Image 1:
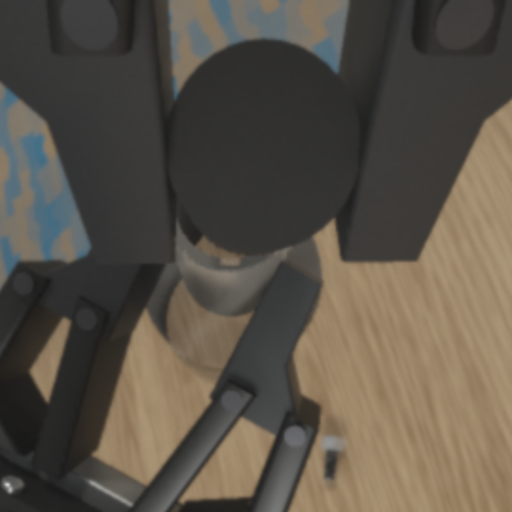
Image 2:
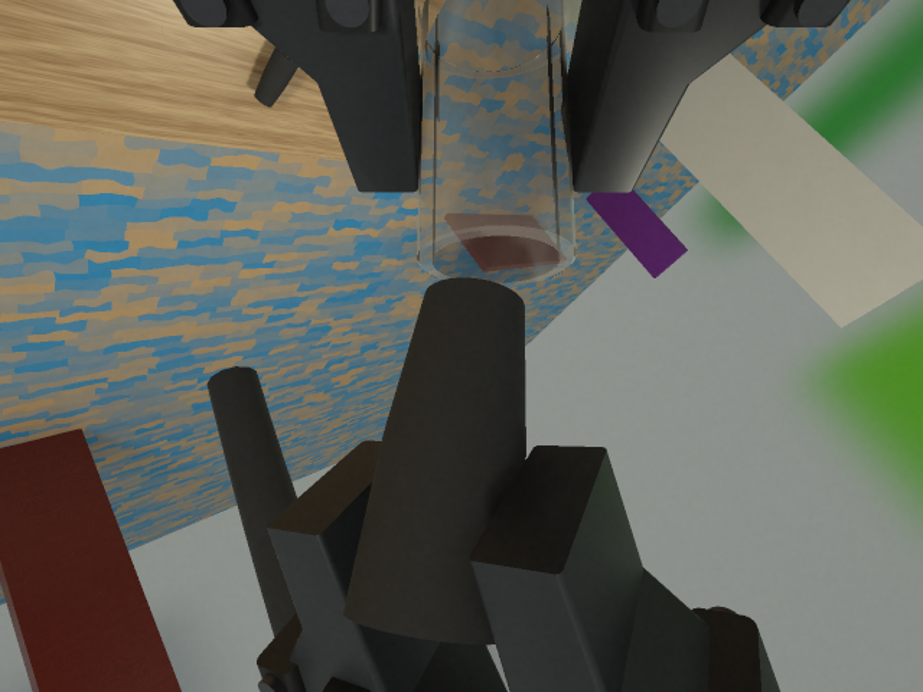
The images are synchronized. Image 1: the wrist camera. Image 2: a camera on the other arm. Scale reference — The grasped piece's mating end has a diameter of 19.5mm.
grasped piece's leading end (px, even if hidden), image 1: (244, 202)
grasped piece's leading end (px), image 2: (474, 303)
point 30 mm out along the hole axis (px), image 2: (498, 458)
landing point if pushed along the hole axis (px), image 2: (474, 260)
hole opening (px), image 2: (495, 262)
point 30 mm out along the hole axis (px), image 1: (227, 123)
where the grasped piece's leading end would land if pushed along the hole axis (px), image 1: (244, 216)
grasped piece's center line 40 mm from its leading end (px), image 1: (261, 155)
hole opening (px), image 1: (229, 202)
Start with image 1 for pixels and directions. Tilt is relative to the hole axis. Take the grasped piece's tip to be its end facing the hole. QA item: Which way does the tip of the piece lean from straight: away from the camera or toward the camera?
The tip leans 12° away from the camera.
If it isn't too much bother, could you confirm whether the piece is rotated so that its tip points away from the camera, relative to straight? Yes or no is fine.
Yes
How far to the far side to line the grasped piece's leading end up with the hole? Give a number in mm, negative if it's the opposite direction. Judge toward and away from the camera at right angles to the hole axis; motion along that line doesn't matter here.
2.4
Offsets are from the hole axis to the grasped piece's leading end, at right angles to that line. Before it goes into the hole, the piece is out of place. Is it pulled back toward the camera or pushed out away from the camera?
Pulled back
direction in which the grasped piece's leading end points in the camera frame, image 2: [0.13, -0.92, 0.37]
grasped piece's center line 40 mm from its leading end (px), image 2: (433, 592)
